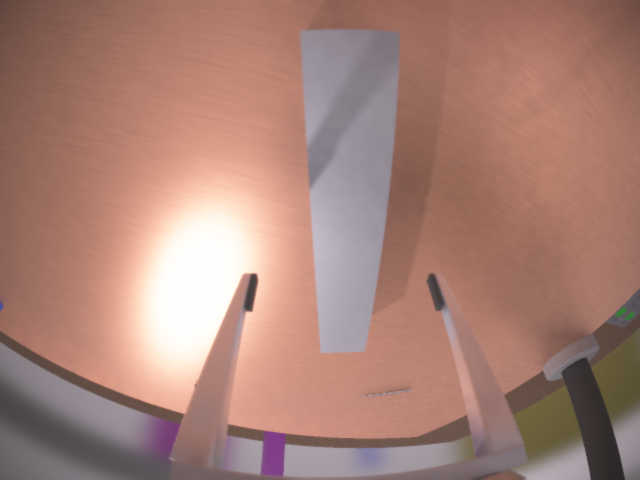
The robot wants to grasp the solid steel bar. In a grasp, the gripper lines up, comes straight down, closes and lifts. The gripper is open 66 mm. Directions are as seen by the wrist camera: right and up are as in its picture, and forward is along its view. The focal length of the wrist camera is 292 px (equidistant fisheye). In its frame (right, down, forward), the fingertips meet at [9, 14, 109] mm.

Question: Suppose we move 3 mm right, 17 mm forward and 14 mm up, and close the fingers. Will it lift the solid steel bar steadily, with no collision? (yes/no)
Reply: yes

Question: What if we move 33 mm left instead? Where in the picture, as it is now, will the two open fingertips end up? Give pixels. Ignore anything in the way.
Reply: [181, 274] and [345, 278]

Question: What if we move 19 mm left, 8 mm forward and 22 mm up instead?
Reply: [219, 220] and [377, 221]
